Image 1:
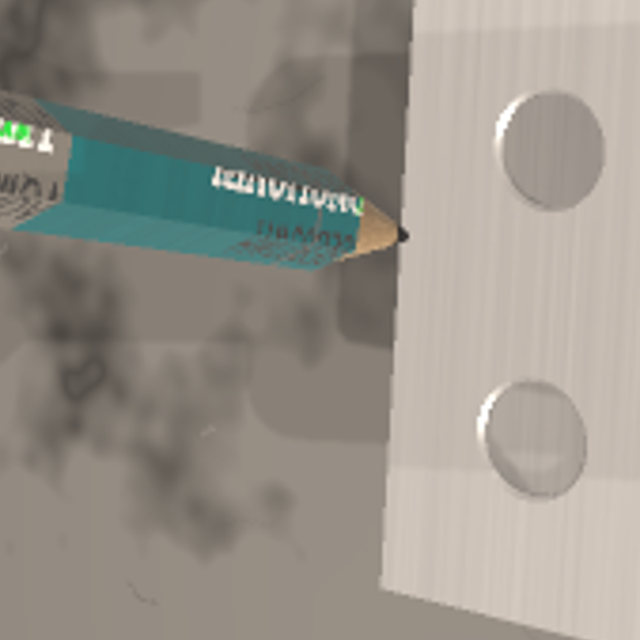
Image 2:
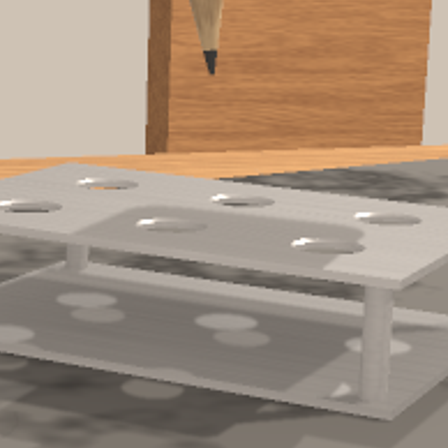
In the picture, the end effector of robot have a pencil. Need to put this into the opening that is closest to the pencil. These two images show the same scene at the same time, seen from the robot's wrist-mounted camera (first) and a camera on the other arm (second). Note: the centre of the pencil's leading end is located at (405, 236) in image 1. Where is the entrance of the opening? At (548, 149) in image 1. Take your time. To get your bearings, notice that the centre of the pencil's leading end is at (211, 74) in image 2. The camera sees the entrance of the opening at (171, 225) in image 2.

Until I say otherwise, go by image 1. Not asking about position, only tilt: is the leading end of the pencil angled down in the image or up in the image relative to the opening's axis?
down

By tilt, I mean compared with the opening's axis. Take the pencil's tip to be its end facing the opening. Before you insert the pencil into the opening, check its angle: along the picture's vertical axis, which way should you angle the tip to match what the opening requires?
Up

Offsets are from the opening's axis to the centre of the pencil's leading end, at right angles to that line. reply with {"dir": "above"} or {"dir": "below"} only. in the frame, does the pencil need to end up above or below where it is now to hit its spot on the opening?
{"dir": "above"}

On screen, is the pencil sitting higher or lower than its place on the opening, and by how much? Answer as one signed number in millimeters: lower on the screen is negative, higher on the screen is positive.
-6.9 mm

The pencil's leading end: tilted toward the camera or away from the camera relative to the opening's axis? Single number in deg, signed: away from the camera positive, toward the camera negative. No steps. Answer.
8

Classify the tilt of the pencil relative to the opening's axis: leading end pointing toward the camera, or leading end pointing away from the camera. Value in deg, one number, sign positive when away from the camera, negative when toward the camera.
8
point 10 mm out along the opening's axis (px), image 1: (502, 153)
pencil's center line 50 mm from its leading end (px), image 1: (104, 179)
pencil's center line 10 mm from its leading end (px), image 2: (207, 19)
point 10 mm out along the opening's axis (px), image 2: (173, 172)
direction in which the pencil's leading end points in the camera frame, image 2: [0.07, 0.99, 0.08]
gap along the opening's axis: 28.8 mm
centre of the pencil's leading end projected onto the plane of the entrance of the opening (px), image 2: (206, 229)
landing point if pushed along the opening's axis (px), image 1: (549, 214)

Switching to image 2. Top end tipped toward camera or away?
away

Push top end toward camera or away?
toward

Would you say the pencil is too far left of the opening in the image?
No

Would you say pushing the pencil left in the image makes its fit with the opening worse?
No
